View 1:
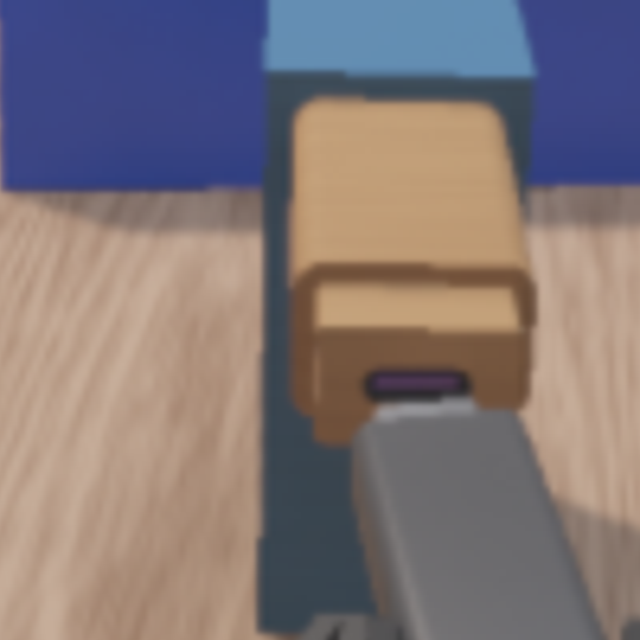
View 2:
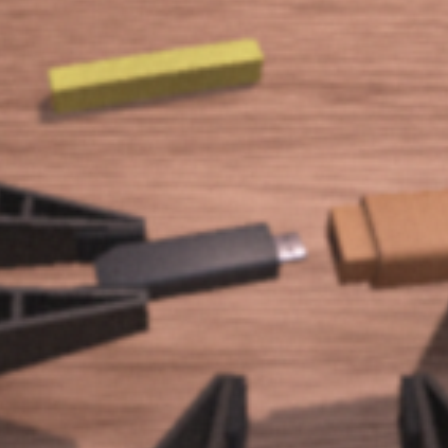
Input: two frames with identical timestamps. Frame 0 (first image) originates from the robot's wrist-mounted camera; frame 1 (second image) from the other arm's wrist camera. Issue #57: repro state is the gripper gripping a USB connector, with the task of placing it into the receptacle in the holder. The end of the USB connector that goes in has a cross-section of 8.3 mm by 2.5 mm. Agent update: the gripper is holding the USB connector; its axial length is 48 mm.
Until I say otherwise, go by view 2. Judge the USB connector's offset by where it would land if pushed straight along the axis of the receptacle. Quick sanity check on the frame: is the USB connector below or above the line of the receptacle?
Above

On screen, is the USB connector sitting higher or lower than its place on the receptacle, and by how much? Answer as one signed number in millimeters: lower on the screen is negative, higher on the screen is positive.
+0.8 mm

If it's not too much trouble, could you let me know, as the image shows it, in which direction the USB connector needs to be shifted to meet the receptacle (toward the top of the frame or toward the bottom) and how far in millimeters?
Toward the bottom of the frame, 0.8 mm

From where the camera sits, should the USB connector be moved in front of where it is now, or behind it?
behind

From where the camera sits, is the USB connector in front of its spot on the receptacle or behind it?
in front

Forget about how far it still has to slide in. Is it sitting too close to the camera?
Yes

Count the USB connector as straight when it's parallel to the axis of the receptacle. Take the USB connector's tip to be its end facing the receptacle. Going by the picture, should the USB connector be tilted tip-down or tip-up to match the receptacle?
tip-down

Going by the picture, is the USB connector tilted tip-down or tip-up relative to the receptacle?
tip-up

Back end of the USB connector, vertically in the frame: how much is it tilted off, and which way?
4°, down

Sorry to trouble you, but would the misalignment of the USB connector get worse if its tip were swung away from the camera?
Yes

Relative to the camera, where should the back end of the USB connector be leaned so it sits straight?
Away from the camera
